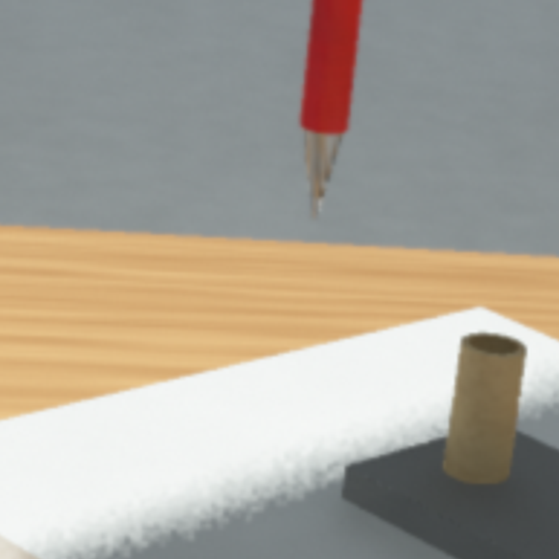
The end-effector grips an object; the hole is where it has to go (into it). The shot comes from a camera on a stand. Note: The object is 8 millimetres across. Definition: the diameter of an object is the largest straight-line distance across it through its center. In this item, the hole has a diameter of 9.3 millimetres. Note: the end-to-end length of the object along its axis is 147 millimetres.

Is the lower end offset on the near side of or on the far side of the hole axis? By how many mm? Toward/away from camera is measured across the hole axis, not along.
21.5 mm to the near side
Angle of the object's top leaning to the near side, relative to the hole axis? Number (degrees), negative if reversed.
3
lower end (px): [313, 217]
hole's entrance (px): [493, 344]
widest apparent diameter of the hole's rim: 52 px
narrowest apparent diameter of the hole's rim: 18 px
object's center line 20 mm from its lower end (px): [326, 103]
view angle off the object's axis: 69°
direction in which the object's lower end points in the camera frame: [-0.15, 0.93, 0.35]
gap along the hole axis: 26.3 mm
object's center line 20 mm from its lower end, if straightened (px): [327, 101]
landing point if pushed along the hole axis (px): [297, 365]
